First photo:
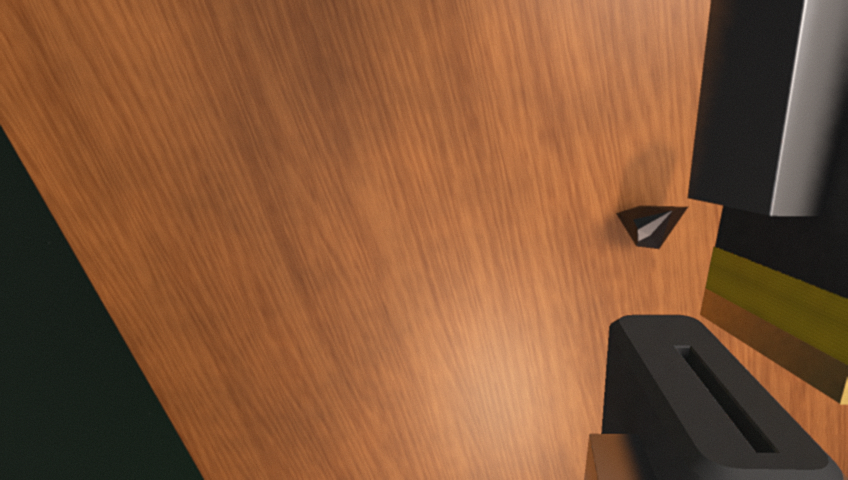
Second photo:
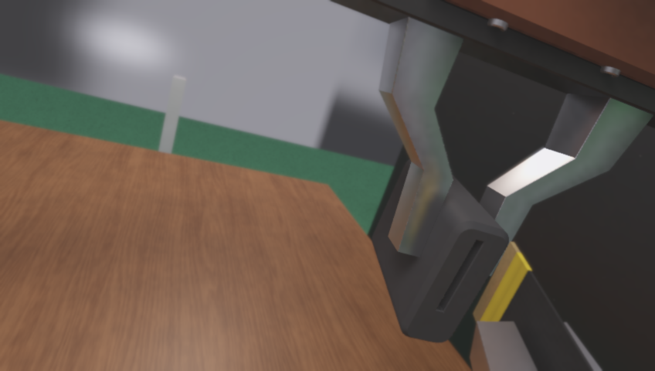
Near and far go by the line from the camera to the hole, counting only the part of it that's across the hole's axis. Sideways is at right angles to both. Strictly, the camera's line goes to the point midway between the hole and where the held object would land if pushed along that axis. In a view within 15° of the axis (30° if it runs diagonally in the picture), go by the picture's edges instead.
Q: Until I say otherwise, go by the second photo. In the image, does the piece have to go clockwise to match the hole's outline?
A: Yes.
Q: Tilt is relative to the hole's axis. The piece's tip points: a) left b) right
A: b
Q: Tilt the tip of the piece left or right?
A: Left
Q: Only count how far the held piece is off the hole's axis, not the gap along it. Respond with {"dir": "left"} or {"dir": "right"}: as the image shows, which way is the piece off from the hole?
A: {"dir": "right"}
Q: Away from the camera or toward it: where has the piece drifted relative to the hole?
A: Toward it
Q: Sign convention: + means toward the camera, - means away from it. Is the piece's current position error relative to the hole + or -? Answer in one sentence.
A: The error is +.
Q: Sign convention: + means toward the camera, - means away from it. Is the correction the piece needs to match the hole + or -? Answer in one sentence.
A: The correction is -.
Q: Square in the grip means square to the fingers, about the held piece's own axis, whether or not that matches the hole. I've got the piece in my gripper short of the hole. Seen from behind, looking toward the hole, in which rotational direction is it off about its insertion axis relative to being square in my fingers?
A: Clockwise
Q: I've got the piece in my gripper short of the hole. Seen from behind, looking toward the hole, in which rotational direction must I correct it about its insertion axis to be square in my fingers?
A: Counter-clockwise
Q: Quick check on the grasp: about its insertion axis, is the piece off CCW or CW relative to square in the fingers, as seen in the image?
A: CW
